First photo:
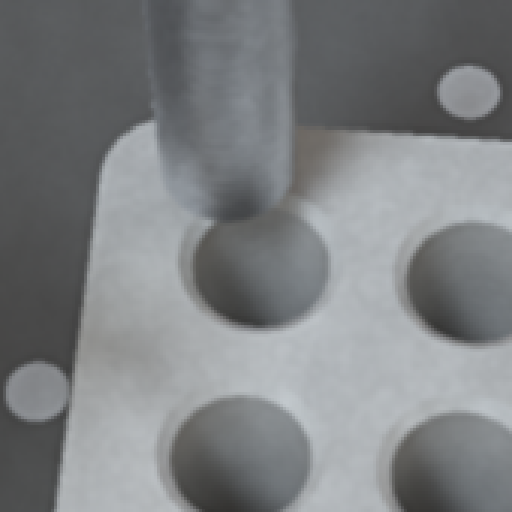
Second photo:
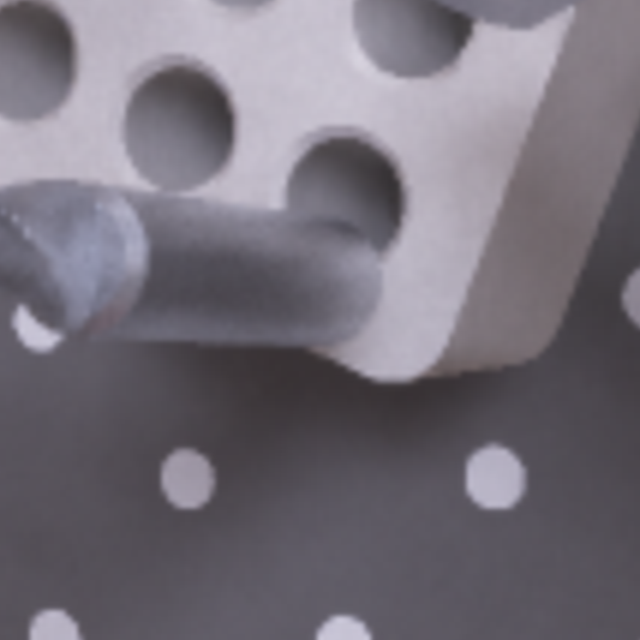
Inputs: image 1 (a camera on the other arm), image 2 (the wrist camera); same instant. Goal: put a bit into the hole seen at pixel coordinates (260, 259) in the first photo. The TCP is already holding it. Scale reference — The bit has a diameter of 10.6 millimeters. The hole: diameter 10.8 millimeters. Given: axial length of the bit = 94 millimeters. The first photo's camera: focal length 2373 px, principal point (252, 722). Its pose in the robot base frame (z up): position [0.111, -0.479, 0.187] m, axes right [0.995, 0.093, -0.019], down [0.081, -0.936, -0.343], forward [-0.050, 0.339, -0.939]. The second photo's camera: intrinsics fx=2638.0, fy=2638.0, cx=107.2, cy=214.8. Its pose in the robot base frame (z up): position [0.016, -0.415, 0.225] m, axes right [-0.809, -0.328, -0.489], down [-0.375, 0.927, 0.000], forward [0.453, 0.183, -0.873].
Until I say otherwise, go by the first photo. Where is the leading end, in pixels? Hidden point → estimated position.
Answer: (227, 167)

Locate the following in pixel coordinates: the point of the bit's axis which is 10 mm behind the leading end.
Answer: (224, 97)

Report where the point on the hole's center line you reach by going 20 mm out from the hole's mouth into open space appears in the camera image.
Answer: (256, 108)

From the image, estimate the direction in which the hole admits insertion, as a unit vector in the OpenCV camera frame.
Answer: [0.02, 0.34, 0.94]

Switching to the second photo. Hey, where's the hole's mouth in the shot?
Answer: (337, 202)

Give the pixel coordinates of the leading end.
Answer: (327, 282)

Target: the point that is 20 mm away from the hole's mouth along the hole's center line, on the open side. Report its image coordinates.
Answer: (229, 201)

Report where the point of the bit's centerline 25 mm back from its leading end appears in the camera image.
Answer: (188, 269)

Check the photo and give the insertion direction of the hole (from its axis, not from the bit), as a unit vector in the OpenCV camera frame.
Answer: [0.49, 0.00, 0.87]

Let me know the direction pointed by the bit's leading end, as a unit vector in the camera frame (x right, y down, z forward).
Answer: [0.48, 0.06, 0.88]

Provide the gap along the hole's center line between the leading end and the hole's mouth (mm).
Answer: 3

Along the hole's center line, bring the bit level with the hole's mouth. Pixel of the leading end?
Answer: (344, 281)

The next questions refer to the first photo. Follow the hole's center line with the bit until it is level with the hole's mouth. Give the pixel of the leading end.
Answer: (228, 192)

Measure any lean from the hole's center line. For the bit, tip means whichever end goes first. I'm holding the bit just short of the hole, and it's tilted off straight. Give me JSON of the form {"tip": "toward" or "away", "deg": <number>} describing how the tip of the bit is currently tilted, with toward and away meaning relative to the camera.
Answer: {"tip": "away", "deg": 3}

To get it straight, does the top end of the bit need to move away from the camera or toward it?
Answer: Away

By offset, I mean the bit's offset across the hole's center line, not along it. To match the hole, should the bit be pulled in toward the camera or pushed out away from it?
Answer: Pulled in

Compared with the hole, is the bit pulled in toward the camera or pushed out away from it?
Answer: Pushed out
